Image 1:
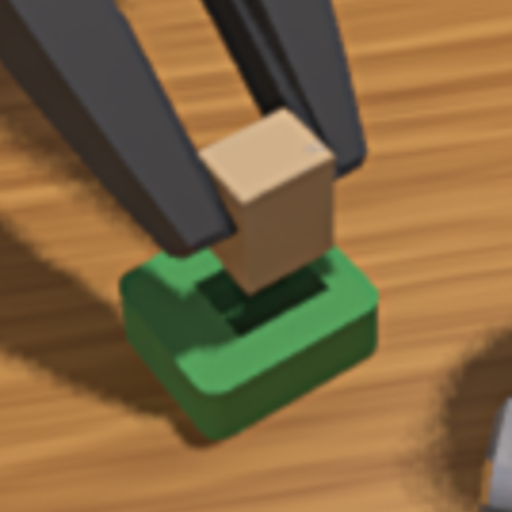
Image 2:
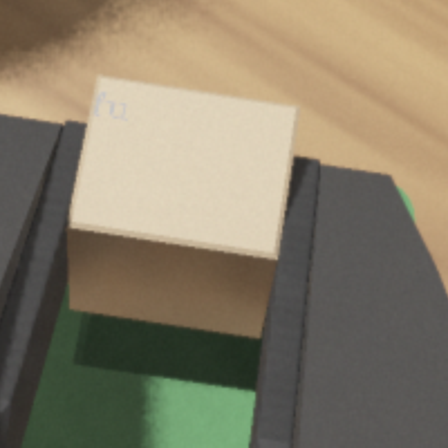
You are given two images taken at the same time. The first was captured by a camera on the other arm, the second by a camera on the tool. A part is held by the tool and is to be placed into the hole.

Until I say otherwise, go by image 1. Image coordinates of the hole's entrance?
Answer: (261, 286)

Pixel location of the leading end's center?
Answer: (269, 248)

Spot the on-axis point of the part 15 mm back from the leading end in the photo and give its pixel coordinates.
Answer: (265, 179)

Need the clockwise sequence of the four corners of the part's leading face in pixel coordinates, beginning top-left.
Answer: (205, 246), (288, 202), (333, 249), (249, 296)

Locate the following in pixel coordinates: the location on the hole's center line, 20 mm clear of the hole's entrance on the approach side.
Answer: (256, 198)

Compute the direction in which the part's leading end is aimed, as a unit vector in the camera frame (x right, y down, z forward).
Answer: [0.03, 0.62, 0.79]

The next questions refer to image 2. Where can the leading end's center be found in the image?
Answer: (177, 253)

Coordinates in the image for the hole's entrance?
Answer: (185, 301)

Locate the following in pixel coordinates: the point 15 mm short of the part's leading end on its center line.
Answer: (183, 189)

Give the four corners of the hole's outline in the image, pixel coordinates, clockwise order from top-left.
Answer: (102, 212), (293, 241), (271, 394), (72, 364)

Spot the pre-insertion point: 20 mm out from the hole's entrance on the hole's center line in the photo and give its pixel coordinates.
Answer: (194, 222)

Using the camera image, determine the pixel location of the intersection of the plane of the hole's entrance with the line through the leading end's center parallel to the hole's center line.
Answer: (174, 288)

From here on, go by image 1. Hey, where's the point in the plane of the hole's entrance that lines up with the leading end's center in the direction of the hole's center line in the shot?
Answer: (271, 287)

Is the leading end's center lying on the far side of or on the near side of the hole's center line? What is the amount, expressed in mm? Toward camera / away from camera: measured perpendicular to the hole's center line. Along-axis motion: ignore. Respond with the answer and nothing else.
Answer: 0.3 mm to the near side

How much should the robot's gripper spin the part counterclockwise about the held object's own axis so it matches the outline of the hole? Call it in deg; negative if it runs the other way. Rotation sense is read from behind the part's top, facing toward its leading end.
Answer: 0

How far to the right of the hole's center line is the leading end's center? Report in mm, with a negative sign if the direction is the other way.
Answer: 1.5

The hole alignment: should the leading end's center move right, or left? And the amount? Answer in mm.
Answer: 1.5 mm left
